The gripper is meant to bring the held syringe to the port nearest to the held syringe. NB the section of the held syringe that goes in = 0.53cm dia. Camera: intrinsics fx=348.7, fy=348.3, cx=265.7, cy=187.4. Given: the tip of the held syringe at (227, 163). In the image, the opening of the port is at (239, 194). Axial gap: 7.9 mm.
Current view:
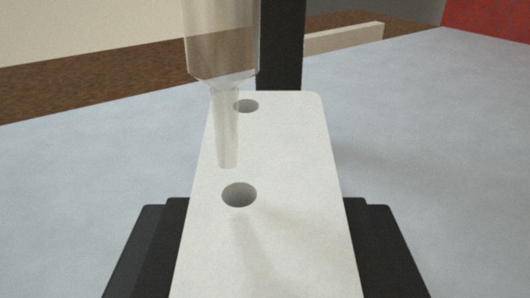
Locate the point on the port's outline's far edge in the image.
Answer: (238, 182)
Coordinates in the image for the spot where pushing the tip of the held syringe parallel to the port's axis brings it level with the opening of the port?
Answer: (230, 189)
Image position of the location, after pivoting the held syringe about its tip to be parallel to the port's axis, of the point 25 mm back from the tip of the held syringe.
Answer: (215, 48)
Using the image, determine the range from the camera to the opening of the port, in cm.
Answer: 8.0 cm
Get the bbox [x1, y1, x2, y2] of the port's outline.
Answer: [221, 182, 256, 207]
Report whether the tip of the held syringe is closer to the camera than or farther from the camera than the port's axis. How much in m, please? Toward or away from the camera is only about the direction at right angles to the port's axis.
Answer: Farther, 0.0018 m
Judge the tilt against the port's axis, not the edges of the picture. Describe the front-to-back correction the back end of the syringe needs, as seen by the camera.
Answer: Leaning toward the camera
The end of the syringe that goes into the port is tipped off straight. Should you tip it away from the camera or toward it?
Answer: away
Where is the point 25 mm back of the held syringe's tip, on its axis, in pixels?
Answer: (222, 41)
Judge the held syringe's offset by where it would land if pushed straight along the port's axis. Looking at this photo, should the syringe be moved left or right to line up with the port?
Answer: It should be moved right.
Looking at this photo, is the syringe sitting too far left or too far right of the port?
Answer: It's sitting too far left.
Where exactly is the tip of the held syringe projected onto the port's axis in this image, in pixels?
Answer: (237, 168)
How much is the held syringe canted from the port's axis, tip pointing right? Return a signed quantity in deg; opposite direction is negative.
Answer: -2.7
